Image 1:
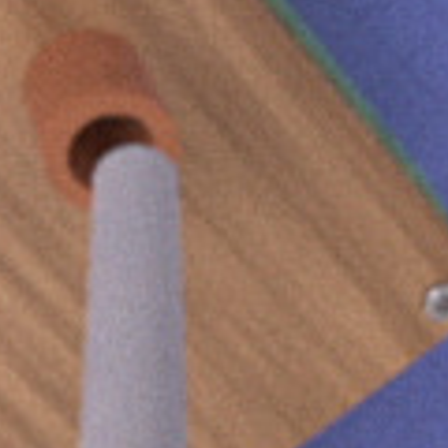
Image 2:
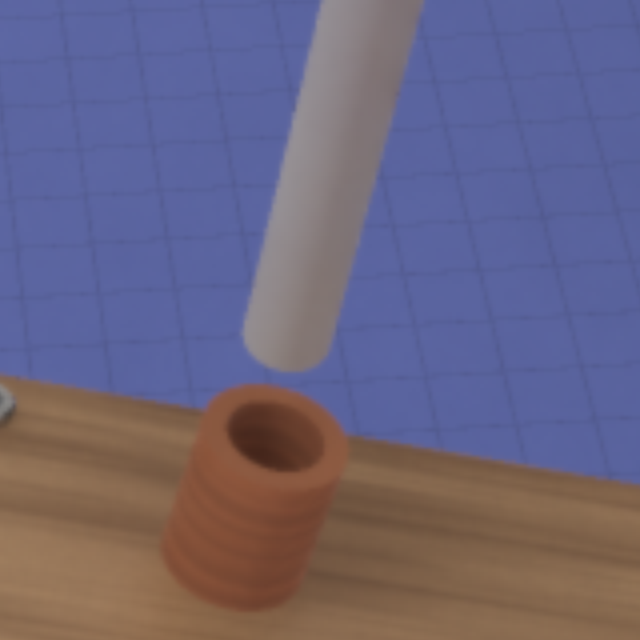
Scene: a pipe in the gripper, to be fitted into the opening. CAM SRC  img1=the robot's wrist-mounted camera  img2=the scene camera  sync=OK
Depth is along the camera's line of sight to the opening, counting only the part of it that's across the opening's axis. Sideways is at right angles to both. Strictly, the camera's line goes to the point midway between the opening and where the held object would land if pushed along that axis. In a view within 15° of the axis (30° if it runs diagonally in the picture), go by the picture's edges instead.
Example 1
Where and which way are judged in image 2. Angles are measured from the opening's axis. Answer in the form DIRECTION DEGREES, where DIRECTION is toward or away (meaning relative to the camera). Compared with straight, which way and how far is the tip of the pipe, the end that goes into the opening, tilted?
away 10.9
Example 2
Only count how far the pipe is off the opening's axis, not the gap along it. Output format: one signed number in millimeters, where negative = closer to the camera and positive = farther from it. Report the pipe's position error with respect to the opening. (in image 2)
1.2
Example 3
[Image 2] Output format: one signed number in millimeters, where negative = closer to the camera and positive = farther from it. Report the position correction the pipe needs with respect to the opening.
-1.2
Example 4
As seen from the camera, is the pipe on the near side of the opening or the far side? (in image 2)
far
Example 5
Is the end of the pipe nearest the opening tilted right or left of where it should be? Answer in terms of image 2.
right
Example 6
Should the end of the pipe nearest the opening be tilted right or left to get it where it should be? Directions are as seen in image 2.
left
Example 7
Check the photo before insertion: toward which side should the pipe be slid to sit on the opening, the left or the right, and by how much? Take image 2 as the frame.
The right, 2.0 mm
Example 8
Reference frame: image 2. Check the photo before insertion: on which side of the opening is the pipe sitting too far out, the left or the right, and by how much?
The left, 2.0 mm
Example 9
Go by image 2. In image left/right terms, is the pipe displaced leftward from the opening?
Yes
